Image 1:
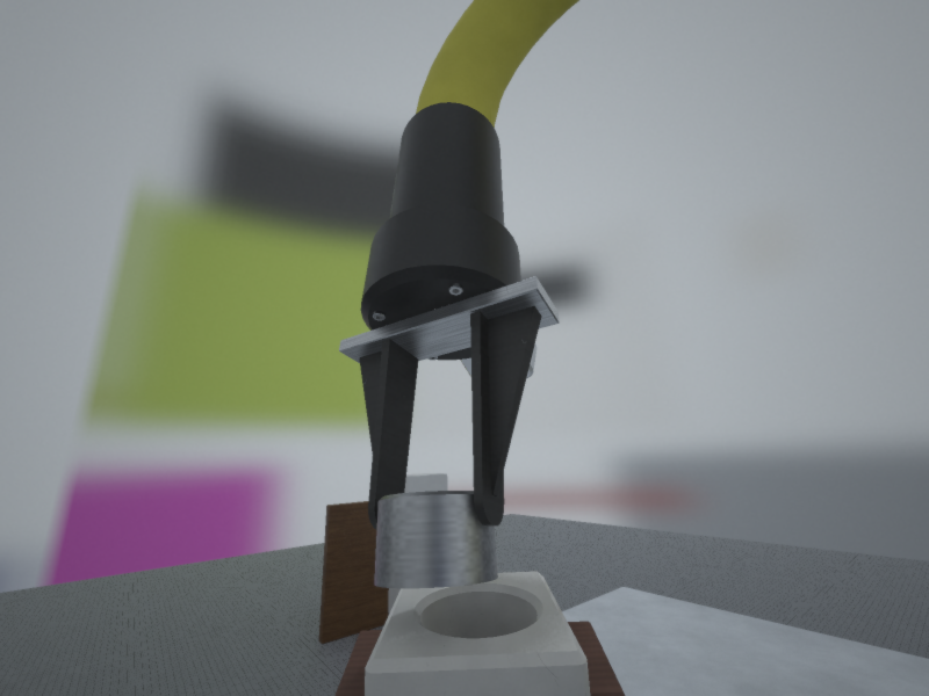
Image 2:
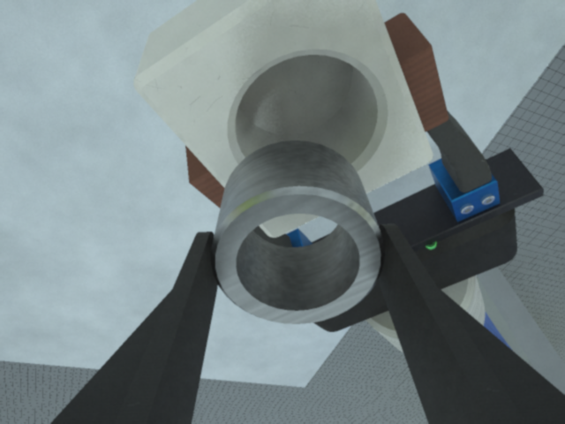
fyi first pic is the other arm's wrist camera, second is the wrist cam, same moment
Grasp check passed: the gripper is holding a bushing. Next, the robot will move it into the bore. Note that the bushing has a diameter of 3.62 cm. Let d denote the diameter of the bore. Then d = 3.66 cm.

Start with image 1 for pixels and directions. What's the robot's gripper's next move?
Swing the bushing's tail end 12° toward the camera, pivoting on its leading end. Move the bushing 12 mm right and 10 mm away from the camera. Then slide it straight in.
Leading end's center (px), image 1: [436, 580]
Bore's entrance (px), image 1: [478, 606]
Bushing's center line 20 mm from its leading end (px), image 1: [436, 507]
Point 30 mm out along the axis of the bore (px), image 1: [473, 505]
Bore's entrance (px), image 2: [308, 130]
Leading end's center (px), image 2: [293, 207]
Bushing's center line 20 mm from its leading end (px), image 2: [297, 255]
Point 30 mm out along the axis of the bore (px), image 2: [334, 210]
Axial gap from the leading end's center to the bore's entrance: 11 mm
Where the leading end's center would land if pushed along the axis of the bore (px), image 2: [287, 179]
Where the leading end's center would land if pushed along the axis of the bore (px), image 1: [437, 623]

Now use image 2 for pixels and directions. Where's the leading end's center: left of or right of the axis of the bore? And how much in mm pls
Left, 9 mm

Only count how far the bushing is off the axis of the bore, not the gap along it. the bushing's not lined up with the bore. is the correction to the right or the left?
to the right

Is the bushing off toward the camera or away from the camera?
away from the camera

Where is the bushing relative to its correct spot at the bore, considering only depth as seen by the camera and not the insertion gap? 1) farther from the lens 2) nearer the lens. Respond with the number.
1

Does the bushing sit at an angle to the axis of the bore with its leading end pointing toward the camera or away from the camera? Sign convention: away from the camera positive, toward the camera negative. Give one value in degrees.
12
